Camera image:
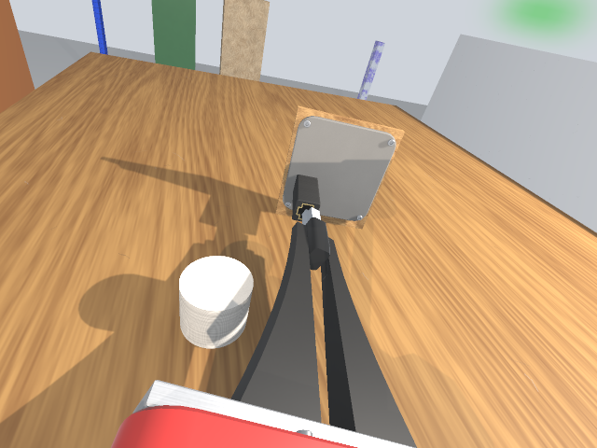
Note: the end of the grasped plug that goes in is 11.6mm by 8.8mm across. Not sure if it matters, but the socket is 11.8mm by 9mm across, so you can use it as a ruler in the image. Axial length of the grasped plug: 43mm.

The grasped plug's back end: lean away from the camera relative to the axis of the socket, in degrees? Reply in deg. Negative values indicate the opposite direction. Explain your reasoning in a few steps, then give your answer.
If it were straight, the grasped plug would be seen about 35° from end-on
It's seen about 36° from end-on
Its back end leans 36 - 35 = 1° farther from the camera, so its tip points closer to the camera
=> 1
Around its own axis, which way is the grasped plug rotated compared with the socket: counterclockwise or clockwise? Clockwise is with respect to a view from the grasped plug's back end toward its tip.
clockwise
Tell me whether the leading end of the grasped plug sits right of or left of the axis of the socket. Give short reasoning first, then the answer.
Tip at [310, 214], socket at [306, 212]
Gap along the axis ≈ 1.5 mm
Pushed straight in, it lands at [310, 213]
Its miss has a component of 4.4 px right
Scale that way ≈ 1.45 px/mm
Offset = 4.4 / 1.45 = 3.0 mm
=> right
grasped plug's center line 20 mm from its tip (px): [312, 233]
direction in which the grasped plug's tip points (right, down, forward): [-0.04, -0.61, 0.79]
